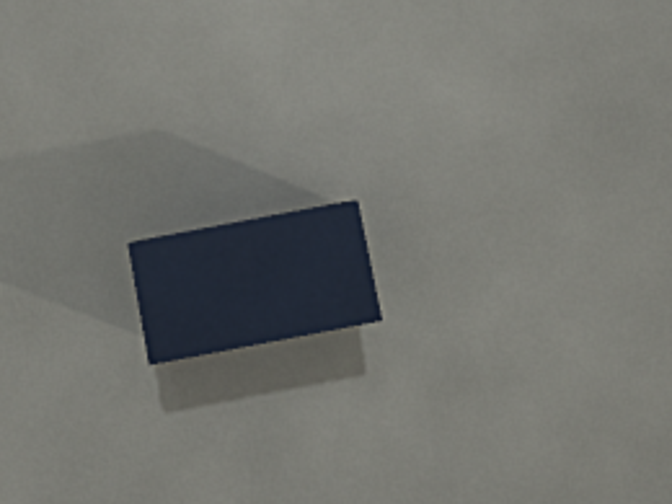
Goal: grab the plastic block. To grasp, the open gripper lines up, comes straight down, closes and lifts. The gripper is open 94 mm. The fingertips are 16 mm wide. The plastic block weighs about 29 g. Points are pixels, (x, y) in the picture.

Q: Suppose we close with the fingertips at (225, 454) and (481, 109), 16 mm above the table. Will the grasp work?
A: No
